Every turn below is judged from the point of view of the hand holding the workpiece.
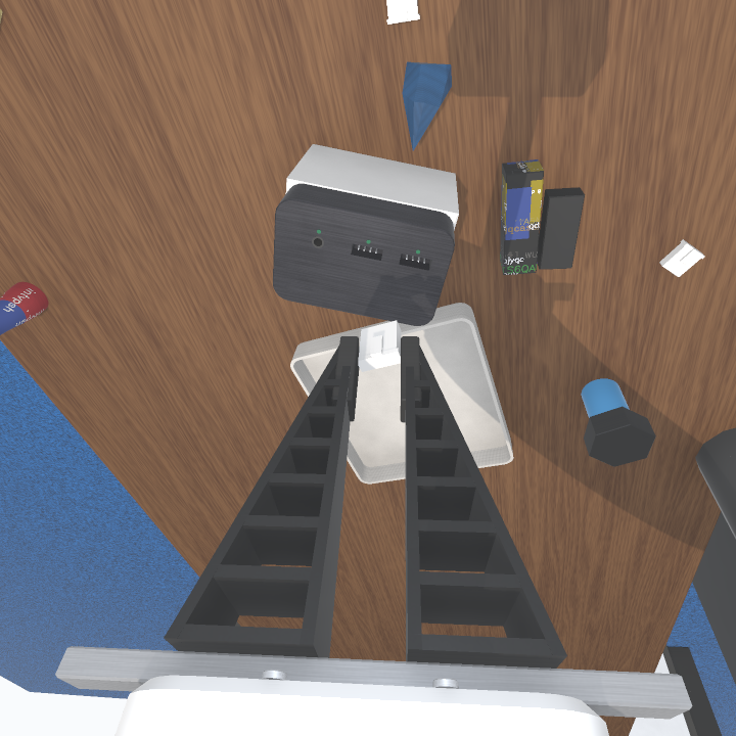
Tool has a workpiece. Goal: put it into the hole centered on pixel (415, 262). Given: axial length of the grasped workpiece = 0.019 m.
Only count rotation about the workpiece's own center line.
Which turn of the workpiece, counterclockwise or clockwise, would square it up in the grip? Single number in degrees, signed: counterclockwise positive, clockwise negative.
-19
